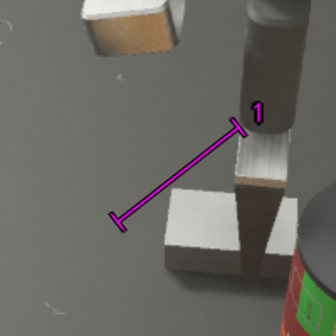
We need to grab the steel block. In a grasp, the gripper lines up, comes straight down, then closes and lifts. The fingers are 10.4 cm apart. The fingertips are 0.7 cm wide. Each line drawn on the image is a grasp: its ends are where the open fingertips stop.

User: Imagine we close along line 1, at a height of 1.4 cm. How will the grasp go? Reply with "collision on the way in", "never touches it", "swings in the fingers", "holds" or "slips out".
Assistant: never touches it
